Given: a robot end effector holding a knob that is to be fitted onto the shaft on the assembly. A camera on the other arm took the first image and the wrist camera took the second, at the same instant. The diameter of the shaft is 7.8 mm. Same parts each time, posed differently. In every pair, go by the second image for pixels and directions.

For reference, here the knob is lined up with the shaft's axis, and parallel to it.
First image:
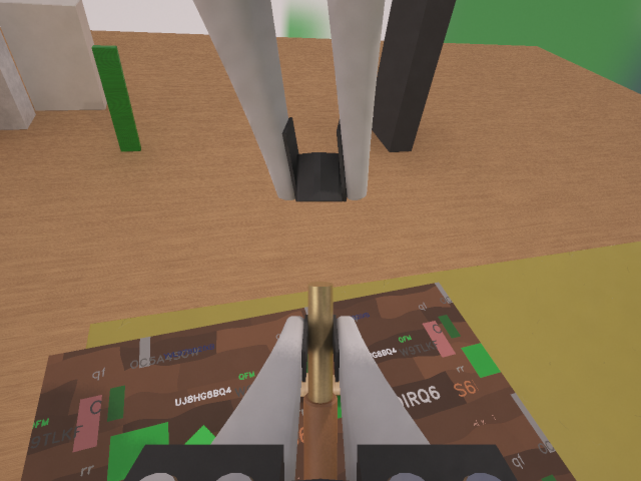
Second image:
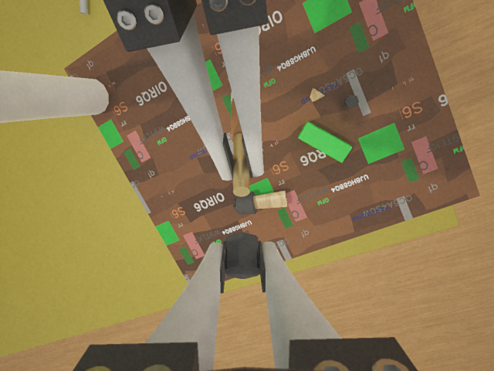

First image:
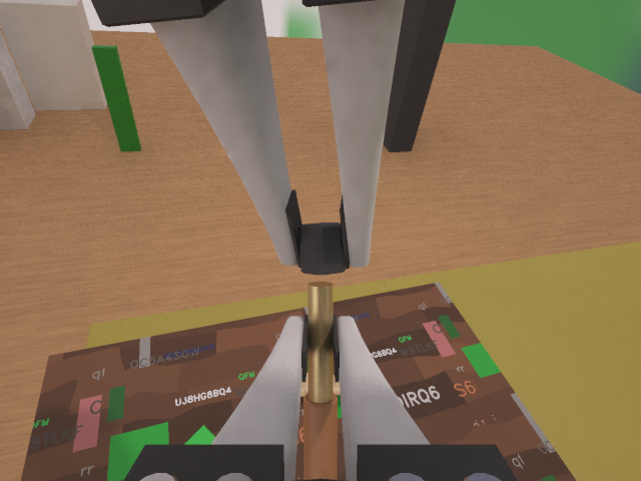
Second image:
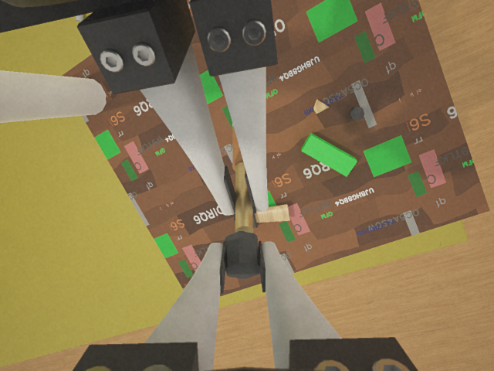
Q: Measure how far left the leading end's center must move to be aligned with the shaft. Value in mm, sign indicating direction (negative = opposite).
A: -1.2
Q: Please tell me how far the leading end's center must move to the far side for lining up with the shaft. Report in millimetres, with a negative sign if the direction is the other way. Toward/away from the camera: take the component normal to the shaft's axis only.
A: 0.6
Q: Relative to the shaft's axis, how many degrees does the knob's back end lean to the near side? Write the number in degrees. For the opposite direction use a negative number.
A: 3.6
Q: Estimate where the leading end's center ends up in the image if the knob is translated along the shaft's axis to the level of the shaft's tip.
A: [241, 230]
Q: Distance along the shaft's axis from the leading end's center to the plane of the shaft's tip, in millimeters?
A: 4.6 mm

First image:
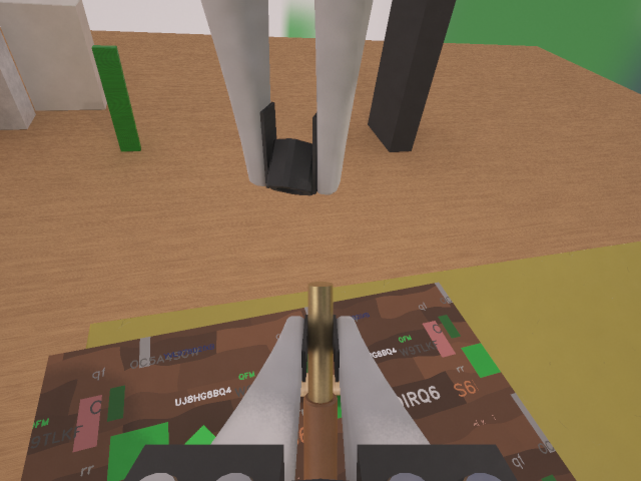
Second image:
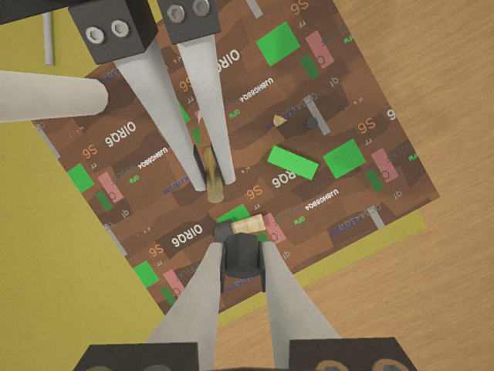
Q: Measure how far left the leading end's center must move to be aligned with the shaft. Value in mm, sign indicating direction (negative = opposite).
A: 8.9
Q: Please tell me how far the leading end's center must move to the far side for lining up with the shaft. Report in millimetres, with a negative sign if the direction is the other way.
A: 1.9
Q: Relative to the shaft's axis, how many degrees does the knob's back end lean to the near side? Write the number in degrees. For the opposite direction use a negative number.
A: -7.6
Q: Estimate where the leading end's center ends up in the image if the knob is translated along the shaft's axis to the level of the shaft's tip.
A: [233, 192]
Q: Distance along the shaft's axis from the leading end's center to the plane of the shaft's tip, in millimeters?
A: 28.3 mm

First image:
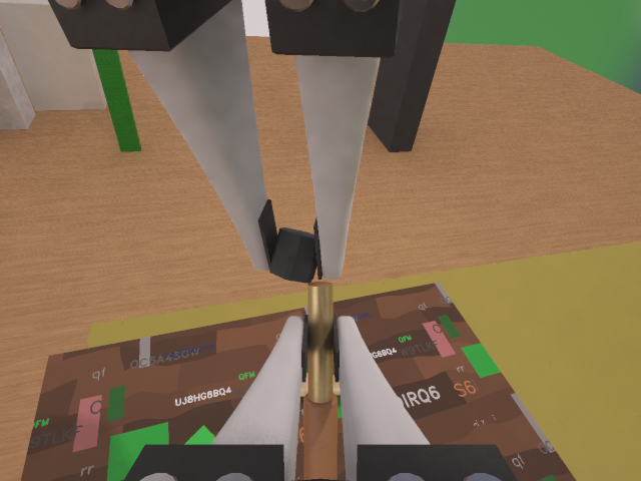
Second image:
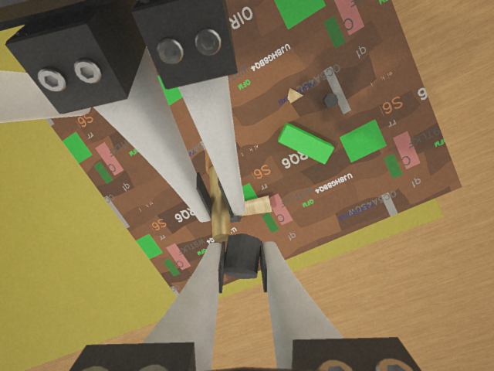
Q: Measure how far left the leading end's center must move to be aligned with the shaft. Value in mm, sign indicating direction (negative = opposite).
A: 9.2
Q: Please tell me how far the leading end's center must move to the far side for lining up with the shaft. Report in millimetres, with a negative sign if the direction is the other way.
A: -0.3
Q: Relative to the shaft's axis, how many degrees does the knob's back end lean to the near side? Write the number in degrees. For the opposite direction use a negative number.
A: -0.9
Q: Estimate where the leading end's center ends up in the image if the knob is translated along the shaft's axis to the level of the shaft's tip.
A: [244, 235]
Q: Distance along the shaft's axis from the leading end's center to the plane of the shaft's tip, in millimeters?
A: 2.2 mm
